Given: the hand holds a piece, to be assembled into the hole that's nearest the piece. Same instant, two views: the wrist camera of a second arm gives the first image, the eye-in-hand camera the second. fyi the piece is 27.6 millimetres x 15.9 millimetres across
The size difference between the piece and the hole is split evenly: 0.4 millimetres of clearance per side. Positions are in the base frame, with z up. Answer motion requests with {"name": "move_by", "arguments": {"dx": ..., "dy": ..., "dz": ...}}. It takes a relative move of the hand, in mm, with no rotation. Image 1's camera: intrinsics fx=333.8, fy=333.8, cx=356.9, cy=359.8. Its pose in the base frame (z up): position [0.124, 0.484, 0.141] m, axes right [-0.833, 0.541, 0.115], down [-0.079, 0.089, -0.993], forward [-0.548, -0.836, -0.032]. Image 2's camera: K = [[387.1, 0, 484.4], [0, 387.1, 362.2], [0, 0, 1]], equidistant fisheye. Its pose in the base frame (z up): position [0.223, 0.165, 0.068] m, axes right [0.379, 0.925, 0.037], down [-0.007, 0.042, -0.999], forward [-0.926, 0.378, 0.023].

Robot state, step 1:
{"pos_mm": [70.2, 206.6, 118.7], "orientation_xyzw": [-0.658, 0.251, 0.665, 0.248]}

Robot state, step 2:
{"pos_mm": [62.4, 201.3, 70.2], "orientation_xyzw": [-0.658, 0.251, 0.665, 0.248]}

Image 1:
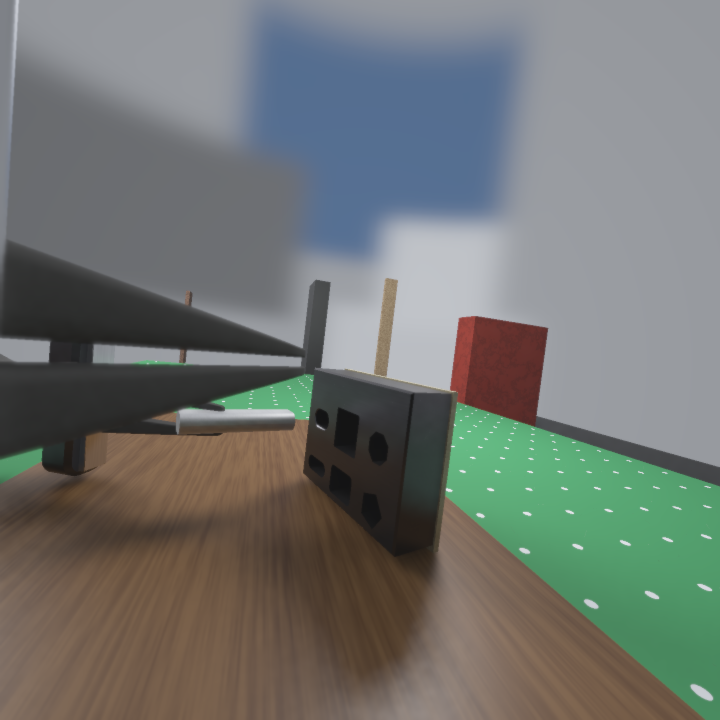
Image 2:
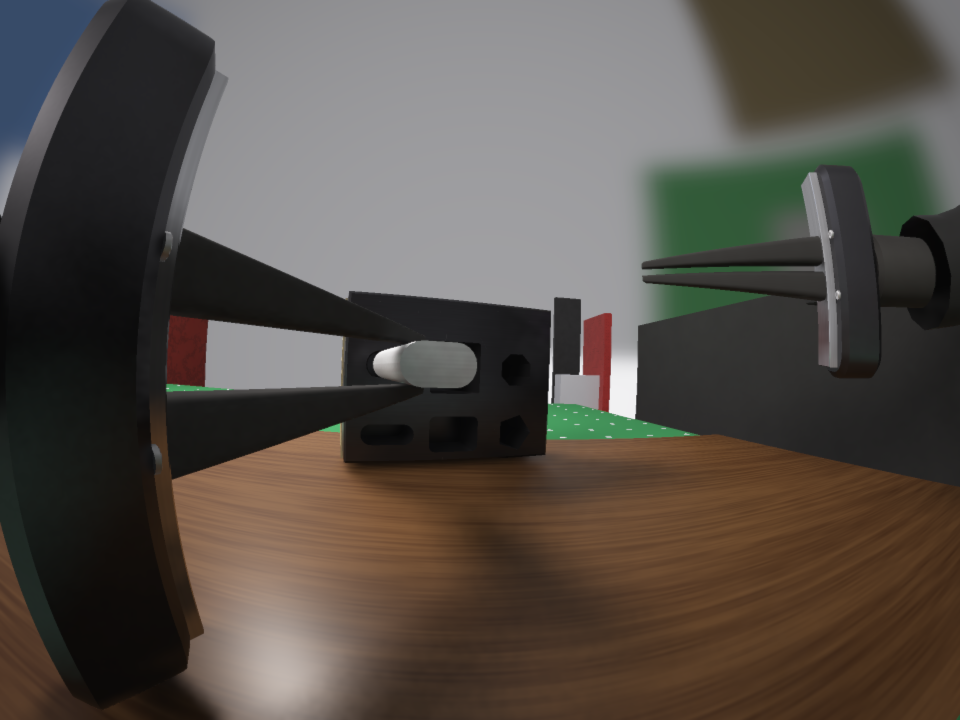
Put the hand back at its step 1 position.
{"name": "move_by", "arguments": {"dx": 7.8, "dy": 5.3, "dz": 48.5}}
